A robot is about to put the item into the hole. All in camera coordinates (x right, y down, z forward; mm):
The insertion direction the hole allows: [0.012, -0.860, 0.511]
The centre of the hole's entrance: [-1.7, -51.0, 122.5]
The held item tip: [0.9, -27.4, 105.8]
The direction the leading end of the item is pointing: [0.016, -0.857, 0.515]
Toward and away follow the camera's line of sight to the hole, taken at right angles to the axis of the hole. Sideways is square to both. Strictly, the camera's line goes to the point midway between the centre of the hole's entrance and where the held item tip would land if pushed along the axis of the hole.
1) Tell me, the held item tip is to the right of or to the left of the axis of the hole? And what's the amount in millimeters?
Right, 2.8 mm

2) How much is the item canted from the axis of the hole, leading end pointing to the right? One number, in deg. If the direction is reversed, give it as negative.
0.3

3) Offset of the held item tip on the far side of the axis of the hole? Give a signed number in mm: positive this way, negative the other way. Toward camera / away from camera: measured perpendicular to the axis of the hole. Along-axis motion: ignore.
-2.3
